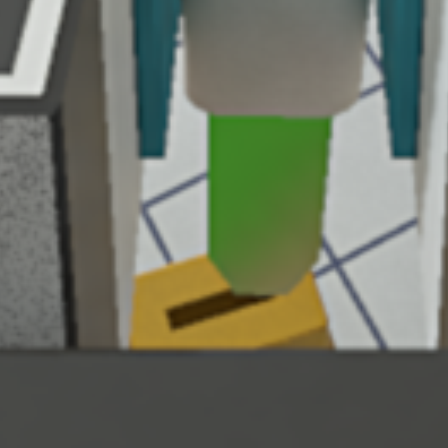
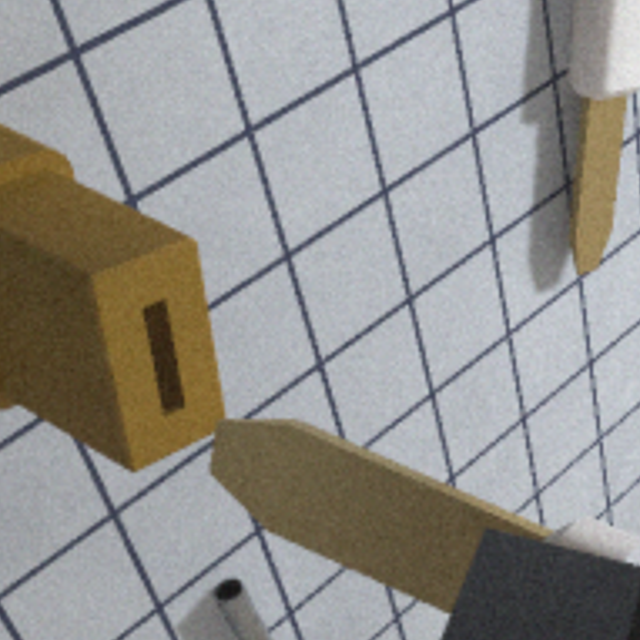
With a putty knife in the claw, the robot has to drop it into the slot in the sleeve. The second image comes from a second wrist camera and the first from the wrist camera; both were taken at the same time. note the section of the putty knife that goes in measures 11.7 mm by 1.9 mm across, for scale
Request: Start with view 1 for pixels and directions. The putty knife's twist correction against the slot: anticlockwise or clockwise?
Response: The twist correction is anticlockwise.
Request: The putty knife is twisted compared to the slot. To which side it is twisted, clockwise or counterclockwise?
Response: Clockwise
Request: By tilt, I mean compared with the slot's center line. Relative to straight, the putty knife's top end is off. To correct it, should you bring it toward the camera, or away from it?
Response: toward
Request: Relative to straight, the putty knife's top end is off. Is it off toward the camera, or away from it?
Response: away
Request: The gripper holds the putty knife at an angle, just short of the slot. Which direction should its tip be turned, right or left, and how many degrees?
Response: Right, 4 degrees
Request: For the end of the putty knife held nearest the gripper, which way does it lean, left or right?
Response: right
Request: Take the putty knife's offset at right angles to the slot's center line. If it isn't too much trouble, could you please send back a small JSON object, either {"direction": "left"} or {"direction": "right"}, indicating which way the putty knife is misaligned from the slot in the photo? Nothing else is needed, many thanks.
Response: {"direction": "right"}
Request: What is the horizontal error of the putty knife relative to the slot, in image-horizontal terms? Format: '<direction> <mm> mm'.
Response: right 5 mm
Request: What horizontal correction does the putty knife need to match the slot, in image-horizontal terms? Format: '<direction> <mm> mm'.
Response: left 5 mm
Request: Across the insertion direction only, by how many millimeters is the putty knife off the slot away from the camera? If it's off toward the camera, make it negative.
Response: -2 mm
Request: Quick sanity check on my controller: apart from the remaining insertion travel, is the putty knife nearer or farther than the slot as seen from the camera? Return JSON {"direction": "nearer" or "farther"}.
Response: {"direction": "nearer"}
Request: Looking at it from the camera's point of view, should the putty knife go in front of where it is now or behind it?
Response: behind
